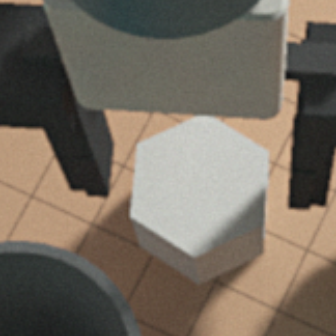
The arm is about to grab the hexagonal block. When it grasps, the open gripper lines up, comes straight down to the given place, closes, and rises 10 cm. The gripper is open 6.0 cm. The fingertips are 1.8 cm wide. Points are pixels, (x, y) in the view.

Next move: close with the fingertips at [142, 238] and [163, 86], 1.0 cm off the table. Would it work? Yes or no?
No
